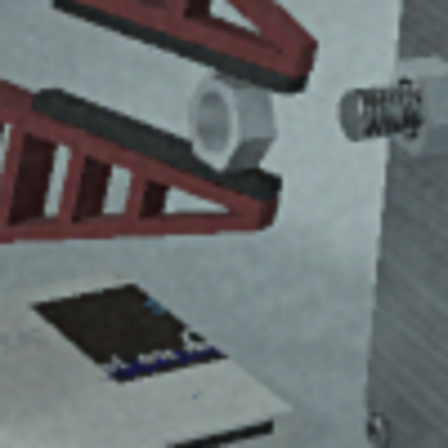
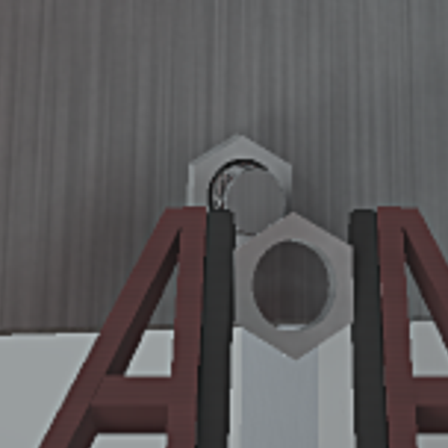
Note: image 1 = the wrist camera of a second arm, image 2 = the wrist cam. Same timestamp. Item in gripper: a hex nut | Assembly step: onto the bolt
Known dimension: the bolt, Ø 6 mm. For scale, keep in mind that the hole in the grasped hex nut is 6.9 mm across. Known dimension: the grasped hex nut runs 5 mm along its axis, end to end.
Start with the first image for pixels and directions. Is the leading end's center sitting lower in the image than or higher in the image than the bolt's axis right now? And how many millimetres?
higher, 1.0 mm
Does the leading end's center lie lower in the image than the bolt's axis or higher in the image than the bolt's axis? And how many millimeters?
higher, 1.0 mm
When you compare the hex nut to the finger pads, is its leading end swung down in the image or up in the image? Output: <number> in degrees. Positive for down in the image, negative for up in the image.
-5.4
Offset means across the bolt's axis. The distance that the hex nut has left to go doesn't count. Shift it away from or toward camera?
Toward
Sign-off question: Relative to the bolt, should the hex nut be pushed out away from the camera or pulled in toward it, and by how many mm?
In toward the camera, 5.9 mm
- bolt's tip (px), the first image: (350, 116)
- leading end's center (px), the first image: (251, 119)
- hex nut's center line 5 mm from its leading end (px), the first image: (214, 122)
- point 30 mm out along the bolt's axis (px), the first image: (97, 147)
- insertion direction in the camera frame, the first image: [0.90, -0.16, 0.41]
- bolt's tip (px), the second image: (255, 202)
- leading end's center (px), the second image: (288, 284)
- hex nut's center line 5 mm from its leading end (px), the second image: (294, 284)
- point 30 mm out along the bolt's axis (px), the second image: (323, 238)
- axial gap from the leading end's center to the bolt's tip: 9.2 mm
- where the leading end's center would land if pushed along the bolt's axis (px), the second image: (270, 270)
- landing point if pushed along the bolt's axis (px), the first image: (324, 110)
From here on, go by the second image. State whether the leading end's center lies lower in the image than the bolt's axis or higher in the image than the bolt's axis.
lower
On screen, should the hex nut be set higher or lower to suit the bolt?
higher
